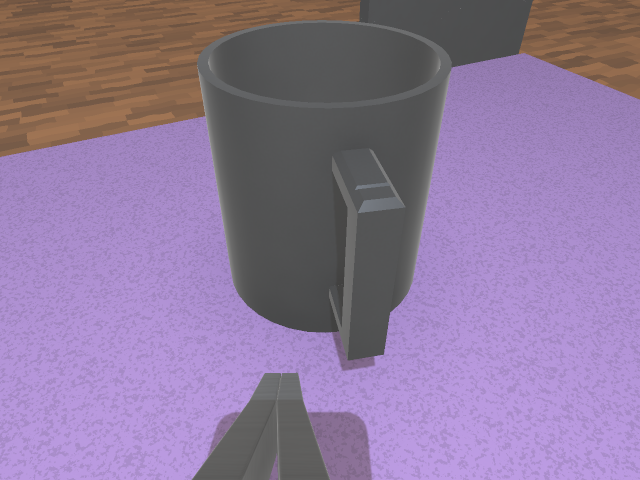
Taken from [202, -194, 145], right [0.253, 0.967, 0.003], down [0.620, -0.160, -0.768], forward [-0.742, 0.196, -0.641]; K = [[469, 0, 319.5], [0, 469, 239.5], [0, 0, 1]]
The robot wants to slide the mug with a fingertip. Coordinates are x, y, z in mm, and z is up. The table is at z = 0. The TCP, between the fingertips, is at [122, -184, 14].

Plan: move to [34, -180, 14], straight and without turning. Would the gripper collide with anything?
Yes.
